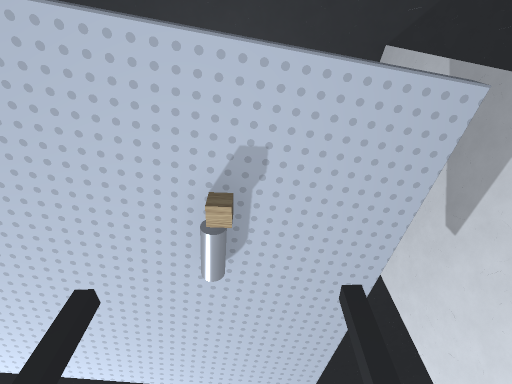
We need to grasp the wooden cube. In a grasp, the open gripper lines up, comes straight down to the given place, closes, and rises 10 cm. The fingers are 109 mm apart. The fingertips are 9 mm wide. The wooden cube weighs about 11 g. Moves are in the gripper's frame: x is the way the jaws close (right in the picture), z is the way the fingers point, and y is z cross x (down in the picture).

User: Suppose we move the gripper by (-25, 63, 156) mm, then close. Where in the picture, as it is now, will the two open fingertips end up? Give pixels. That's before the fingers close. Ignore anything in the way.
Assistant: (165, 208) and (269, 206)

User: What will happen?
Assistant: It's held firmly, and lifts cleanly.

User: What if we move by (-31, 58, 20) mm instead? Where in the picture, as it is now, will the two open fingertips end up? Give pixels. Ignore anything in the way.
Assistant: (95, 328) and (269, 325)

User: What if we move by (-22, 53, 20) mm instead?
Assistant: (105, 324) and (282, 321)

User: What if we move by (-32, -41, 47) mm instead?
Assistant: (54, 167) and (265, 163)

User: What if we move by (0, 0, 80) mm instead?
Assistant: (153, 197) and (310, 194)
